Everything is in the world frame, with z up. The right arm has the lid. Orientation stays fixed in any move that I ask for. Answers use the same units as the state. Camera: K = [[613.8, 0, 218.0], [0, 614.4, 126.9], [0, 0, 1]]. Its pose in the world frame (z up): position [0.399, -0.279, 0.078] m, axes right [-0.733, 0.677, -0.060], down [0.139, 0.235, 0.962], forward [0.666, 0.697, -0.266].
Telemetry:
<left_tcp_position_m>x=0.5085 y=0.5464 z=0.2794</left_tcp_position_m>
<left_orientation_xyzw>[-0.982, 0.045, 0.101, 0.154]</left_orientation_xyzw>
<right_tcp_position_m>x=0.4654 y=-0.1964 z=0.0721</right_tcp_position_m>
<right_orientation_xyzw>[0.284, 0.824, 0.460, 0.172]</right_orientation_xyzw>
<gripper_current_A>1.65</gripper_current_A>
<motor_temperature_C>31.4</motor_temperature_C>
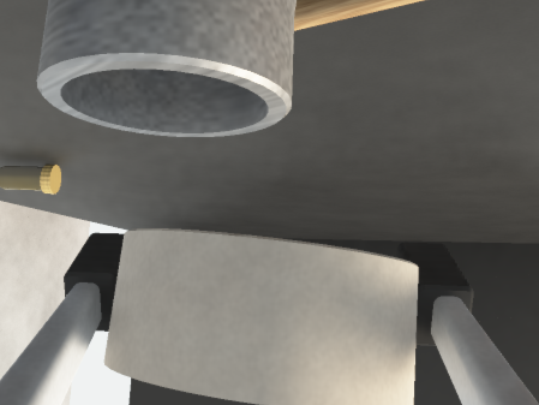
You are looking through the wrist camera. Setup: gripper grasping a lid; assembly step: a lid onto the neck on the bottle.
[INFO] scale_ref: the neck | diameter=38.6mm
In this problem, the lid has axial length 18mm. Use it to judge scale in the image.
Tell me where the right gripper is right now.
x=0.4654 y=-0.1964 z=0.0721

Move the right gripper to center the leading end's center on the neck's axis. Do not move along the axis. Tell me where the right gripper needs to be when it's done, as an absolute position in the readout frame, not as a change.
x=0.4754 y=-0.2104 z=0.0721

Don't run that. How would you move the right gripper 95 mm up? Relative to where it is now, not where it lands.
x=0.0000 y=0.0000 z=0.0950
